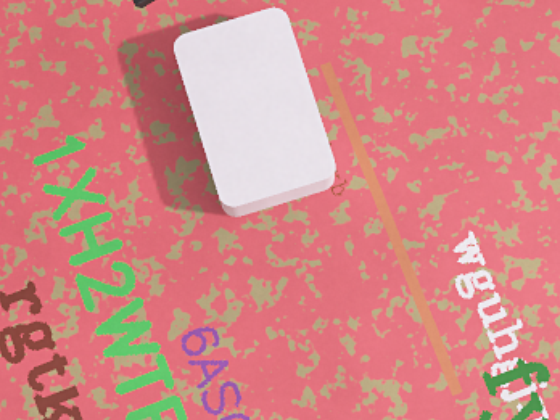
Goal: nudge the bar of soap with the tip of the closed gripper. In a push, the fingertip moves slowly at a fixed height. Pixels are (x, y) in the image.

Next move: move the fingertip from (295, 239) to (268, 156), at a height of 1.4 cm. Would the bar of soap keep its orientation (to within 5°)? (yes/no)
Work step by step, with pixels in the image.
In the image, it goes mostly up.
The center of mass is at (255, 112).
The push's line passes through the center of mass.
Pushing up, through the center of mass, slides it with almost no turn.
Answer: yes
